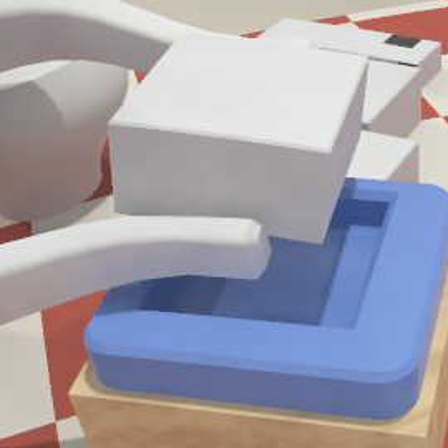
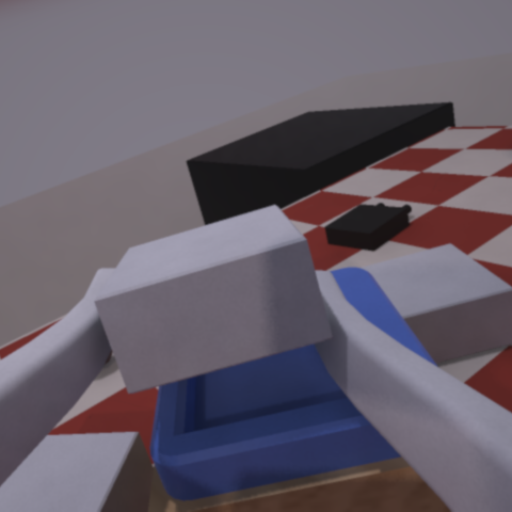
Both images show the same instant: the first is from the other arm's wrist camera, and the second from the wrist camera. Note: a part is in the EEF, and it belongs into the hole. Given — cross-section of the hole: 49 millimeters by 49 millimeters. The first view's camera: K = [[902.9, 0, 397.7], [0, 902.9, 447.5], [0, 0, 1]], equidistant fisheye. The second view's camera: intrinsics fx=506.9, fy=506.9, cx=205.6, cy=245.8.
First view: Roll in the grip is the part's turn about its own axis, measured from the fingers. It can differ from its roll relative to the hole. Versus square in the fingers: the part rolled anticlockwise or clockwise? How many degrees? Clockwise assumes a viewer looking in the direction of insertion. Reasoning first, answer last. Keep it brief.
Across its lower end, its midline runs from (153, 160) to (339, 187)
Square in the fingers, that would run from (153, 160) to (339, 187)
So it's rolled about 0°
Final answer: 0 deg
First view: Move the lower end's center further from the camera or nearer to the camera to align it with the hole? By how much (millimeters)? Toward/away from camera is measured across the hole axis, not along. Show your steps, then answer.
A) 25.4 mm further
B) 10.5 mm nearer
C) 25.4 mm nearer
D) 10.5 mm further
The first view: lower end at (244, 172), hole at (269, 245)
The second view: lower end at (226, 327), hole at (267, 350)
Let g be the gap along the axis, d the offset away from the first view's camera, and s the offset to the right in the first view
s ≈ -3.3 mm
In the first view it looks 17.9 mm out along the axis: 0.81 g + 0.59 d + 0.01 s = 17.9
In the second view it looks -8.8 mm across the axis (right is positive): -0.94 d - 0.33 s = -8.8
Solving: g = 14.5 mm, d = 10.5 mm
Final answer: B
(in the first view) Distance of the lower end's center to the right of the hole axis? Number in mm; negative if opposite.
-3.3
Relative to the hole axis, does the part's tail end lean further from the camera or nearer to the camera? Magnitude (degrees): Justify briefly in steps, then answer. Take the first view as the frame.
Lower end at (244, 172)
20 mm back along its center line: (246, 98)
If it were straight, that would be at (234, 98)
The difference has a component of 1.1 px nearer to the camera
At about 1.97 px/mm, that's 1.1 / 1.97 = 0.6 mm
Its tail end leans asin(0.6 / 20) = 2° that way, so its lower end points further from the camera
Final answer: Nearer, 2 deg
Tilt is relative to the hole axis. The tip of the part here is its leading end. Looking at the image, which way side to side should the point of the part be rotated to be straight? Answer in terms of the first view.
Right
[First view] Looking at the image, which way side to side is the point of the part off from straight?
Left
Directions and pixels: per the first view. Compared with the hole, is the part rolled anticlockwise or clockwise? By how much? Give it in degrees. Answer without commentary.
Anticlockwise, 2 deg
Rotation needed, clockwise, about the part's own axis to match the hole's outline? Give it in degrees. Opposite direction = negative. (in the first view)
2
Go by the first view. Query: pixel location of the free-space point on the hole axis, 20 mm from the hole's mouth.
(259, 174)
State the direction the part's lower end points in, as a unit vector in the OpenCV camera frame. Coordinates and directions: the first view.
[-0.12, 0.64, 0.76]
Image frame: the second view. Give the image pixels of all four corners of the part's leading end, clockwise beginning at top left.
(153, 319), (295, 279), (329, 339), (132, 393)
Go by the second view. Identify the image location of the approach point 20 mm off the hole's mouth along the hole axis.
(250, 290)
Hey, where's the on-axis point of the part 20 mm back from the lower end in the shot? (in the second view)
(204, 258)
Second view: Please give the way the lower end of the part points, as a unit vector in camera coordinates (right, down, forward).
[0.29, 0.93, 0.21]
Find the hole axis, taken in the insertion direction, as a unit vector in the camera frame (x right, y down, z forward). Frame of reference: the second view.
[0.27, 0.90, 0.35]
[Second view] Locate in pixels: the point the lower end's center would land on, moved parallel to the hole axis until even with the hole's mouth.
(239, 371)
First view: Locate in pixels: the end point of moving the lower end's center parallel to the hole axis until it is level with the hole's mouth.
(252, 222)
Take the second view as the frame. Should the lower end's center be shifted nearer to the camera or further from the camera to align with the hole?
Further
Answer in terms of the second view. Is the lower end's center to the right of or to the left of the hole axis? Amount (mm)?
Left, 9.1 mm
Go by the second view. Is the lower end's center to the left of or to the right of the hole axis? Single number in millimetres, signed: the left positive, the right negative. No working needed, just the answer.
9.1
